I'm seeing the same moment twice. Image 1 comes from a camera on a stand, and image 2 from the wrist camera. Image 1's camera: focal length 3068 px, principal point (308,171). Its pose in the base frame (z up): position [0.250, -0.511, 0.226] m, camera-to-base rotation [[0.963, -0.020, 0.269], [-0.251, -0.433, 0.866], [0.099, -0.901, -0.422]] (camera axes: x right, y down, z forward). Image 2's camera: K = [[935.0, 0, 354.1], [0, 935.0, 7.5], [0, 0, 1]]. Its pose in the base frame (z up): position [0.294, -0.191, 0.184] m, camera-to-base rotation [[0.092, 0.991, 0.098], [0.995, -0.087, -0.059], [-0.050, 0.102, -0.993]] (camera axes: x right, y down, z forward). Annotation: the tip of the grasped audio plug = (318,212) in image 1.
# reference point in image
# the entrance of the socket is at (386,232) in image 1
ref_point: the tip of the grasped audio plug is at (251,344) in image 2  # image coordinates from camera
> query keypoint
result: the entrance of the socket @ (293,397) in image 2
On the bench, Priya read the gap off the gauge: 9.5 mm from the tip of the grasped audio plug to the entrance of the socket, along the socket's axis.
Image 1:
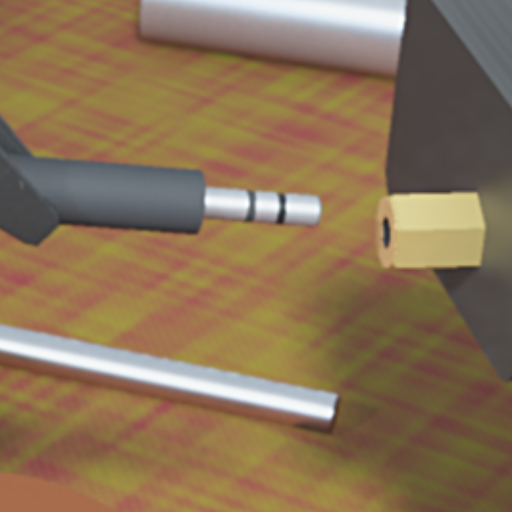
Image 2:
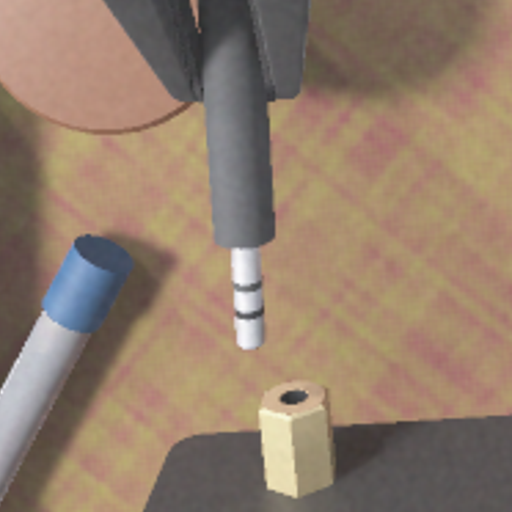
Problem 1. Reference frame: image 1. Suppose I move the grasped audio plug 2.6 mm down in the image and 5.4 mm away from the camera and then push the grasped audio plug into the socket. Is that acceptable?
Not yet. Swing the grasped audio plug's back end 5.7 deg down in the image, pivoting on its tip. Then make that move, and push it straight in.
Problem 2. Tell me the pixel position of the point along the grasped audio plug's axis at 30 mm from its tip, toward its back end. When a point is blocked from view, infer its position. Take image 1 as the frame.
(57,191)
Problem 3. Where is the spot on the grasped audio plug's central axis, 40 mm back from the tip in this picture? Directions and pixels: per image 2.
(231,21)
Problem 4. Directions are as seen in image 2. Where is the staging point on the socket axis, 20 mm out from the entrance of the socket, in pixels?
(278,245)
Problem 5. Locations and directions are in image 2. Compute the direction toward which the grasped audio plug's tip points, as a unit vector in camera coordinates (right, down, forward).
[0.04, 0.98, 0.18]
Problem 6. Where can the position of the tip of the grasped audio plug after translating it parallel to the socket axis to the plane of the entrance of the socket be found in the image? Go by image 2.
(259,419)
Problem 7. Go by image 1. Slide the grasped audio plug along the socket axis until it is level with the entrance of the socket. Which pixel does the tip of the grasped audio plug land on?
(399,210)
